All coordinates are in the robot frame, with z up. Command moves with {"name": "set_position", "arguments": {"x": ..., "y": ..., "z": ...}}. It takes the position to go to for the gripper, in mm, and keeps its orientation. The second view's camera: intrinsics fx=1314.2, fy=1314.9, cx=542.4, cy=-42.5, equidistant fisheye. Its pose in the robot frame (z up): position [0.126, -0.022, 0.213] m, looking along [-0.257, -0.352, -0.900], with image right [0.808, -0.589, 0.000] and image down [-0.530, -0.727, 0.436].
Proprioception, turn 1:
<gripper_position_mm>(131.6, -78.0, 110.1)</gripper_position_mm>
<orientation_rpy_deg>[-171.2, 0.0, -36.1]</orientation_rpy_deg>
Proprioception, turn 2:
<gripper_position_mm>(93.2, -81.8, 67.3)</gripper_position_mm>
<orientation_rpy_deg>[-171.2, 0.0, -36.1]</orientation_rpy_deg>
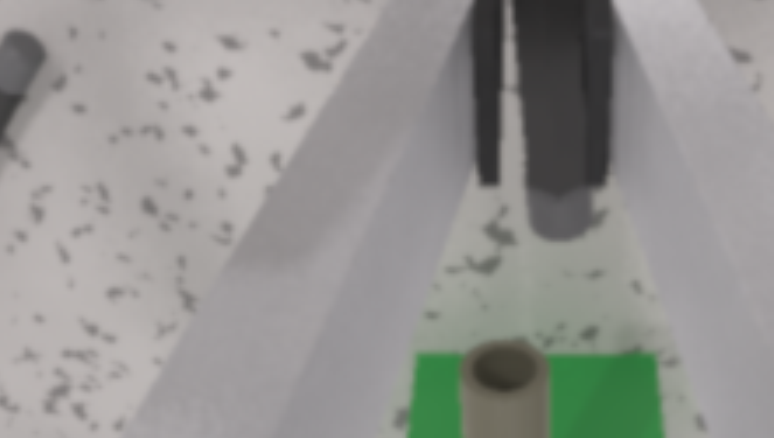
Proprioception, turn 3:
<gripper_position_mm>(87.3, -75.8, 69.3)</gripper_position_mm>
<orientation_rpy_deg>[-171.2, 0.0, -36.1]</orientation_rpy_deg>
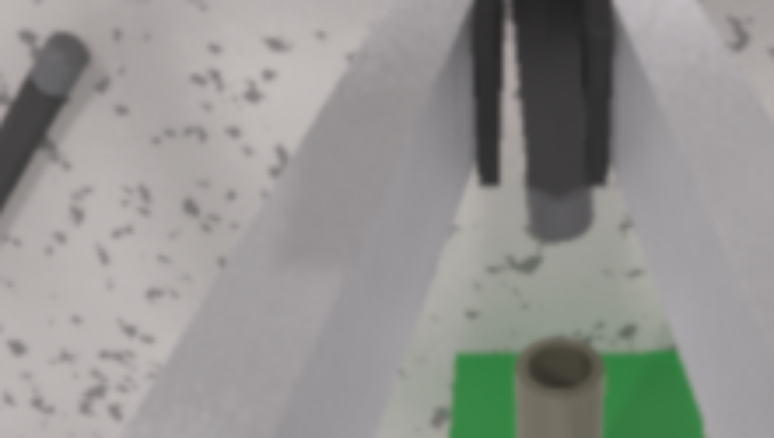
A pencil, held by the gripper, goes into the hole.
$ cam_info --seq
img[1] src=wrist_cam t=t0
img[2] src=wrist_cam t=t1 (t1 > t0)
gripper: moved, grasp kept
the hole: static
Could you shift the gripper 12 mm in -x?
{"name": "set_position", "arguments": {"x": 75.3, "y": -75.8, "z": 69.3}}
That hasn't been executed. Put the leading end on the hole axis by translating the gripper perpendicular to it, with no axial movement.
{"name": "set_position", "arguments": {"x": 87.3, "y": -75.8, "z": 69.3}}
